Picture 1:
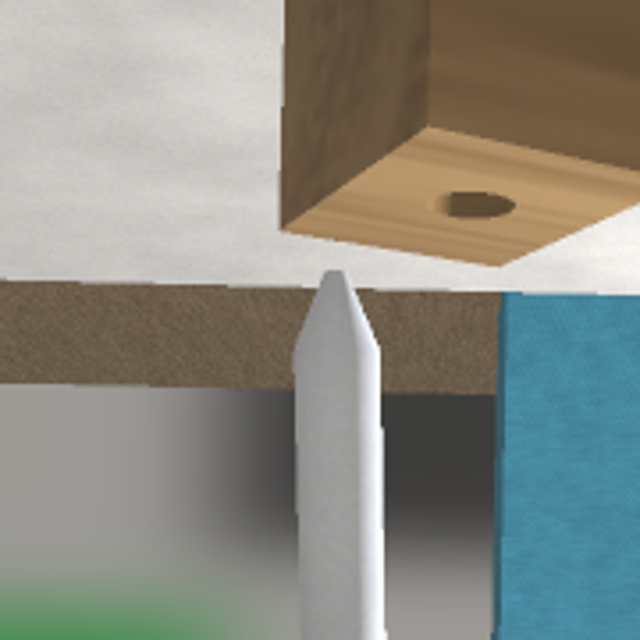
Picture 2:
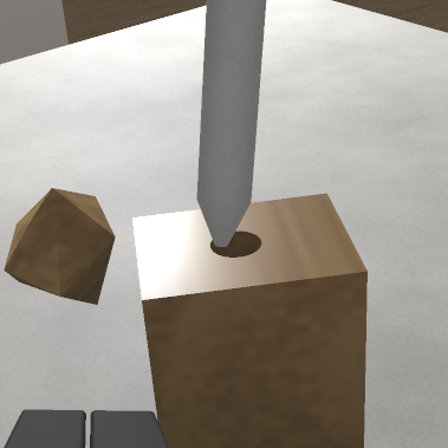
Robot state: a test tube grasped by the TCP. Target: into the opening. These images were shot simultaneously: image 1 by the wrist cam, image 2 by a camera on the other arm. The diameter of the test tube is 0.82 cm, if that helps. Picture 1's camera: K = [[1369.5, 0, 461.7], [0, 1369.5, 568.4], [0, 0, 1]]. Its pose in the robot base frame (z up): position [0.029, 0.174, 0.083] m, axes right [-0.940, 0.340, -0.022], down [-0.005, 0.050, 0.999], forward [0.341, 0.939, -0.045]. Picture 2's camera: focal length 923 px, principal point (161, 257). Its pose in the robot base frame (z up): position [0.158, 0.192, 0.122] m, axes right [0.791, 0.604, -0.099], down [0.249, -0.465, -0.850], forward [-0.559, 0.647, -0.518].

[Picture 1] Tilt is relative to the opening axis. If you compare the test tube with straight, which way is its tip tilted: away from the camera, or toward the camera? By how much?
Toward the camera, 9.9 degrees

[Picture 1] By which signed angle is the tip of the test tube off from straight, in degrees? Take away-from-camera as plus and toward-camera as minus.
-9.9°

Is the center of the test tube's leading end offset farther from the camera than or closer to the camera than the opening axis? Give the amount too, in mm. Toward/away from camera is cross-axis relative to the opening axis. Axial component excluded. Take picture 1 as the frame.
11.0 mm closer

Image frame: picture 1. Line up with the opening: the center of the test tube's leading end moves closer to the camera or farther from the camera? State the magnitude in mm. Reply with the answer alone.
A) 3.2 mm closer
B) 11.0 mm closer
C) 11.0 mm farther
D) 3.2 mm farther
C

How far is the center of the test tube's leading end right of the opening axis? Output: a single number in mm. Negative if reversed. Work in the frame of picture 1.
-13.3
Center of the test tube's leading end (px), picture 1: (335, 271)
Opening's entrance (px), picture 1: (471, 205)
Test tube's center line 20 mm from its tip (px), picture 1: (339, 482)
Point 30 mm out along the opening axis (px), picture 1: (465, 494)
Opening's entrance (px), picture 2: (235, 243)
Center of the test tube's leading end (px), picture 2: (221, 244)
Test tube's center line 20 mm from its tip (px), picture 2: (229, 118)
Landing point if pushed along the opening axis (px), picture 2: (225, 299)
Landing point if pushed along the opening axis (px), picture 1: (338, 164)
